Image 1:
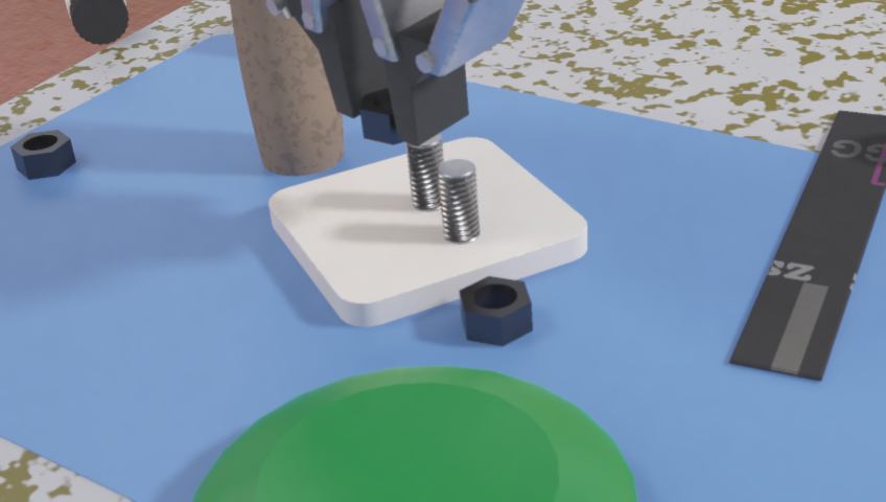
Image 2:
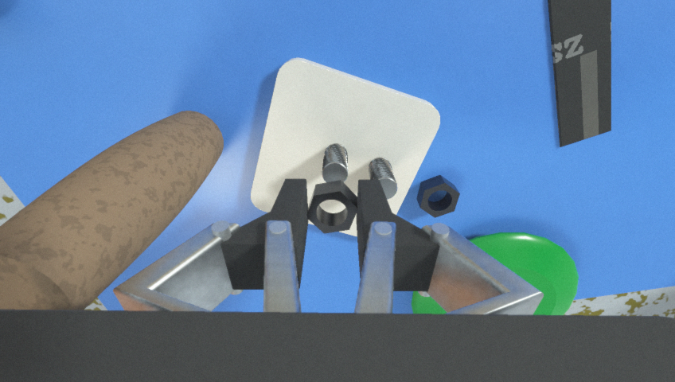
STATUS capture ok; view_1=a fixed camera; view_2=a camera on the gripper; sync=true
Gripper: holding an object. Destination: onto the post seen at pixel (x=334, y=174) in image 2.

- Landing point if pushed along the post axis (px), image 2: (333, 193)
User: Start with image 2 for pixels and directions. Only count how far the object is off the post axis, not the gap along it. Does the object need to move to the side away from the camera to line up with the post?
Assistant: No
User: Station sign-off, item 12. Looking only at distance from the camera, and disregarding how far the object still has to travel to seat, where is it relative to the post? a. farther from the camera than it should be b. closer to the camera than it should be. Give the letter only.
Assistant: a
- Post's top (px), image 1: (423, 137)
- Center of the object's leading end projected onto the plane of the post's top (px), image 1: (398, 148)
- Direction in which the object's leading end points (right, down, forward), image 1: [0.09, 0.86, 0.51]
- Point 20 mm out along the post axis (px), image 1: (416, 67)
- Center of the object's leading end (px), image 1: (396, 130)
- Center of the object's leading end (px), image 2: (333, 200)
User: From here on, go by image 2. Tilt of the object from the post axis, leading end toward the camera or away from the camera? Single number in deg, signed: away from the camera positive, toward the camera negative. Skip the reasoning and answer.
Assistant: 0
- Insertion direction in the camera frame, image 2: [0.01, -0.48, 0.88]
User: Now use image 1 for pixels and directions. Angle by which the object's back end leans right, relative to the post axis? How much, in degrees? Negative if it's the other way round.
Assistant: -1
